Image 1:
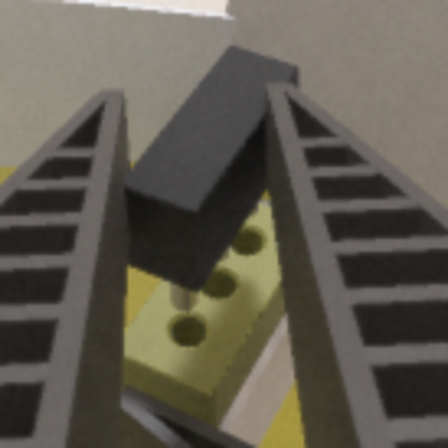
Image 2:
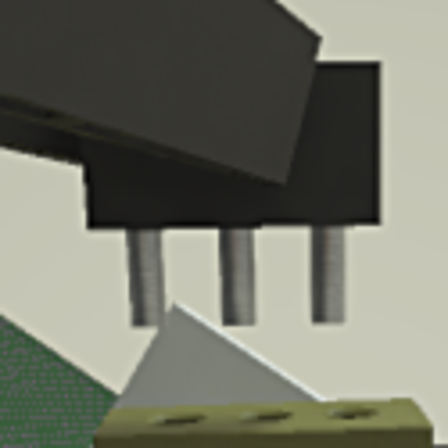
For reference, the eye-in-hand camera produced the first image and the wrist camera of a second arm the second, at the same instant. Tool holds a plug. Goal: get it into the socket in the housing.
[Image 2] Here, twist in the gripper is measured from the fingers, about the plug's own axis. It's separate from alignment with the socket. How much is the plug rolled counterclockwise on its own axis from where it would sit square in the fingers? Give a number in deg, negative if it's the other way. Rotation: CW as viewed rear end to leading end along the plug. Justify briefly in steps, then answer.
Across its leading end, its midline runs from (133, 327) to (344, 322)
Square in the fingers, that would run from (142, 333) to (327, 317)
So it's rolled about 30° clockwise
Answer: -30

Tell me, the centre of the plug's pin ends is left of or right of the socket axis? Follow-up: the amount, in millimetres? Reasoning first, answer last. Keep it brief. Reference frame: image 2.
Leading end at (239, 324), socket at (263, 415)
Gap along the axis ≈ 12.7 mm
Pushed straight in, it lands at (243, 418)
Its miss has a component of 20.0 px left
Scale that way ≈ 7.26 px/mm
Offset = 20.0 / 7.26 = 2.8 mm
Answer: 2.8 mm left
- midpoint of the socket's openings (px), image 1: (218, 283)
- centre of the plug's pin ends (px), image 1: (216, 252)
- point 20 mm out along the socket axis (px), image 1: (216, 212)
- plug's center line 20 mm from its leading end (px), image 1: (214, 174)
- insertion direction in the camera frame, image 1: [0.00, 0.68, 0.74]
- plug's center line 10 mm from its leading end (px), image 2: (236, 247)
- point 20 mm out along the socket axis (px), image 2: (257, 267)
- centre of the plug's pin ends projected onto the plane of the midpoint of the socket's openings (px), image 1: (217, 295)
